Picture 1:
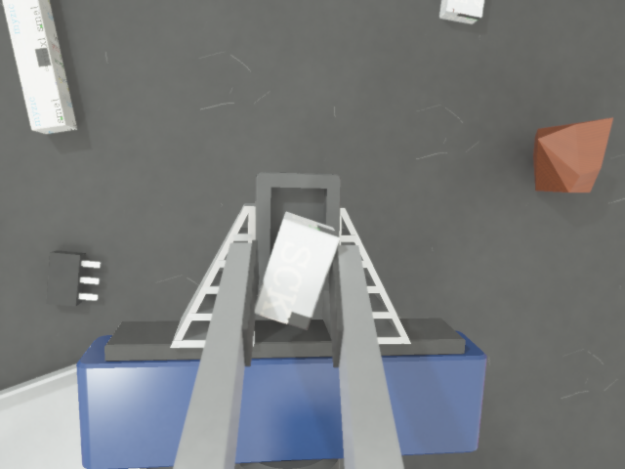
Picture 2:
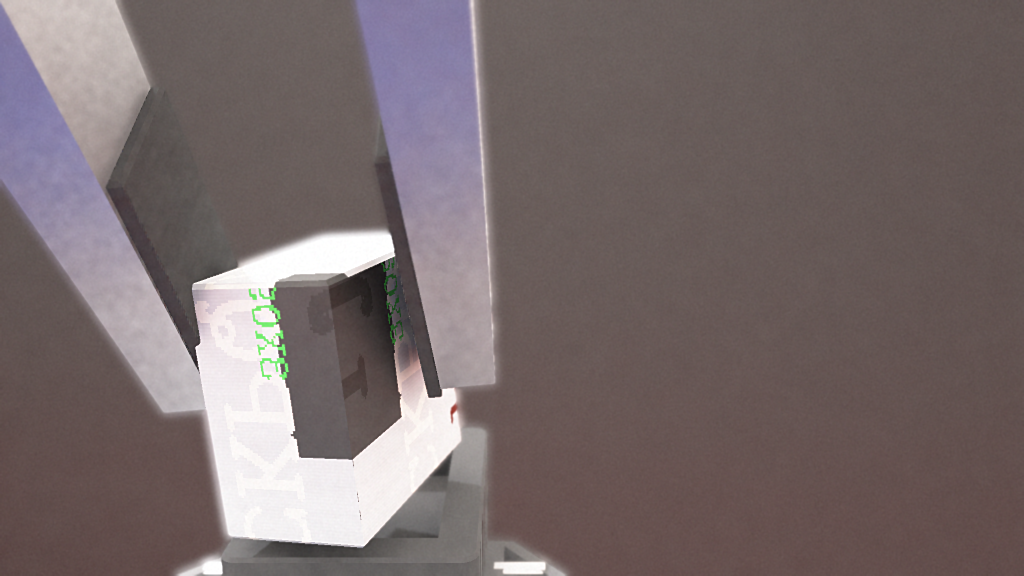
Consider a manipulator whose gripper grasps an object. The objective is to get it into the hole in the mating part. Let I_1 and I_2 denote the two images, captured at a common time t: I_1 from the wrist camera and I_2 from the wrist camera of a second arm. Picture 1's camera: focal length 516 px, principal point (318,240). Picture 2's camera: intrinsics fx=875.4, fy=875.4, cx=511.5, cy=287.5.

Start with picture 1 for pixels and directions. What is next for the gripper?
Tilt the object's back end 5° to the right, pivoting on its leading end. Roll it 18° anticlockwise, as seen from its back end. Move the object 1.1 mm to the right and 8.1 mm toward the top of the picture. Then slide it straight in.

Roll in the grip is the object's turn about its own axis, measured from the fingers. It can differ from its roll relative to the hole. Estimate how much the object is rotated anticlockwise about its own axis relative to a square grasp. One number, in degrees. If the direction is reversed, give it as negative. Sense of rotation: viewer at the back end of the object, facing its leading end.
-18
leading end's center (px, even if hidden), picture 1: (295,259)
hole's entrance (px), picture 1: (298,233)
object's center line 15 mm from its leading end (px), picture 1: (295,267)
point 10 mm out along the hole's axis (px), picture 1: (301,236)
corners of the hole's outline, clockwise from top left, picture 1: (270,187), (327,188), (324,277), (269,277)
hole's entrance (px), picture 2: (375,481)
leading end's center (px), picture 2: (356,487)
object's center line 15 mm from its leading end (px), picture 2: (339,364)
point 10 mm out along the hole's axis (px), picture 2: (372,405)
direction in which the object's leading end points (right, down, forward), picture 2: [0.09, 0.97, 0.21]
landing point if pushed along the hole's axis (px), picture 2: (357,510)
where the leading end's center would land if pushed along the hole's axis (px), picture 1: (295,257)

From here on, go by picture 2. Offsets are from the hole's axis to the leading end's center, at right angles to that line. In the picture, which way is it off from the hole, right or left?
left

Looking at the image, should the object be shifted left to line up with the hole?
No

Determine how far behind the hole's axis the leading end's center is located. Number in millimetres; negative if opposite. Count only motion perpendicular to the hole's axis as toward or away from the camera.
-7.9

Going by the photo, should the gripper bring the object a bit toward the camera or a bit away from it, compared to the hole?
A bit away from the camera, 7.9 mm.
